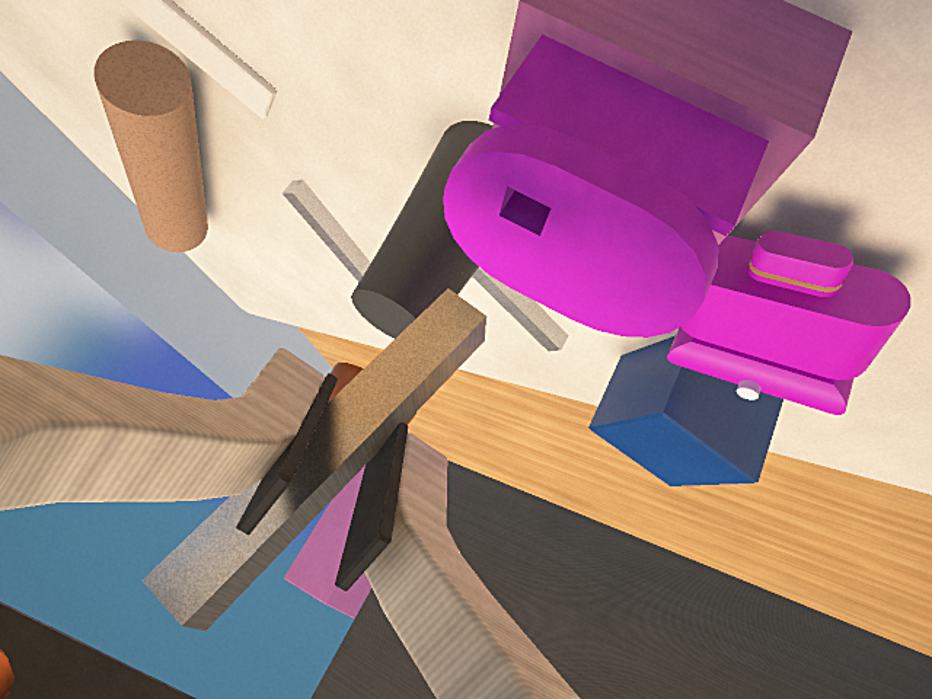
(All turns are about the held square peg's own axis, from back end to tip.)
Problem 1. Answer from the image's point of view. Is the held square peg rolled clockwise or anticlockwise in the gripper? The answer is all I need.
Anticlockwise

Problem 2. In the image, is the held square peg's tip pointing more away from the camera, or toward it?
Away

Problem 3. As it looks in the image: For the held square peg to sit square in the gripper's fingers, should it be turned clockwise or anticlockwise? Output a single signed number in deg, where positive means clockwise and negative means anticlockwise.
28

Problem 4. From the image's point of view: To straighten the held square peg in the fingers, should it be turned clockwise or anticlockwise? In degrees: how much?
28° clockwise
